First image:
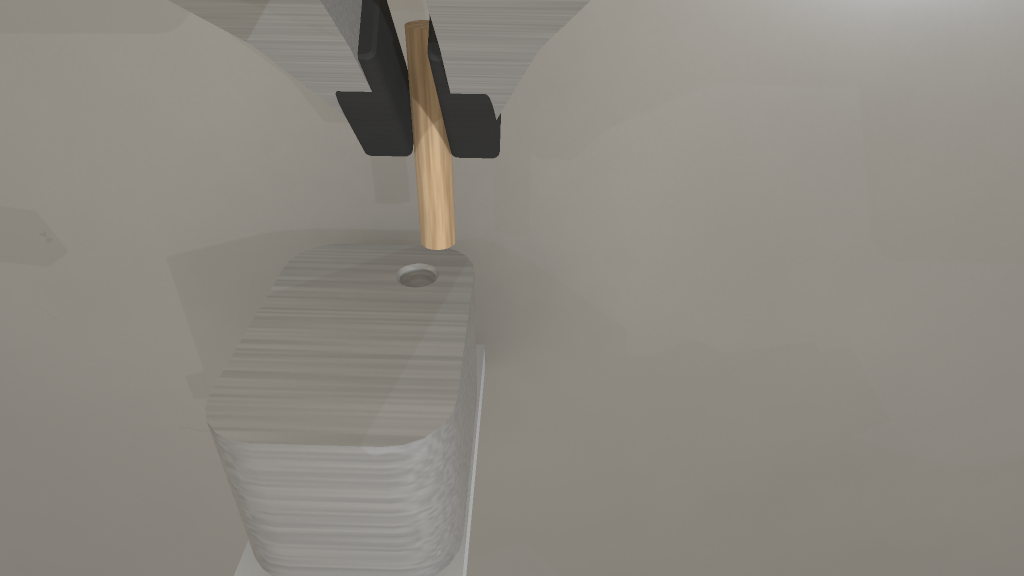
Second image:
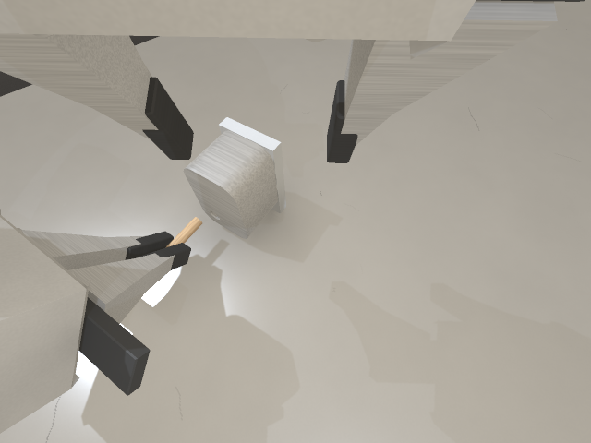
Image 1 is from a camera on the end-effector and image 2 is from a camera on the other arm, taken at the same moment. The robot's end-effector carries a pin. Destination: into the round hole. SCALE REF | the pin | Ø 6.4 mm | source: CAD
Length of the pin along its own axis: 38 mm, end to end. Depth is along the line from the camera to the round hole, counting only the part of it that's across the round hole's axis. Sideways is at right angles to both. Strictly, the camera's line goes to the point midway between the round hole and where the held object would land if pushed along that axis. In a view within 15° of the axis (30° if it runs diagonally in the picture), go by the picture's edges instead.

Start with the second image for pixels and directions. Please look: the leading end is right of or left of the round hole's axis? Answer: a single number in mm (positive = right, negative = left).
-5.3
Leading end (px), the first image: [438, 241]
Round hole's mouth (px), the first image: [417, 275]
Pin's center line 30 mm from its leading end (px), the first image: [428, 78]
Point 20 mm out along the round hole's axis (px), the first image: [409, 181]
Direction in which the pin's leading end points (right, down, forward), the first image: [-0.01, 0.83, 0.56]
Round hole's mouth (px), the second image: [214, 215]
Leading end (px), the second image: [198, 220]
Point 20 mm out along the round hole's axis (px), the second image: [193, 238]
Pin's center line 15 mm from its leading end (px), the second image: [182, 237]
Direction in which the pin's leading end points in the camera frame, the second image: [0.55, -0.73, 0.42]
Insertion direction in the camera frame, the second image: [0.55, -0.73, 0.42]
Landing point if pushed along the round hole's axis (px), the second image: [208, 210]
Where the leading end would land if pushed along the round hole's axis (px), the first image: [440, 281]
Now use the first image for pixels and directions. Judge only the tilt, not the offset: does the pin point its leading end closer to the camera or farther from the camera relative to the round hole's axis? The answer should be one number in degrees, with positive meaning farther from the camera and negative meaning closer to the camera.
0
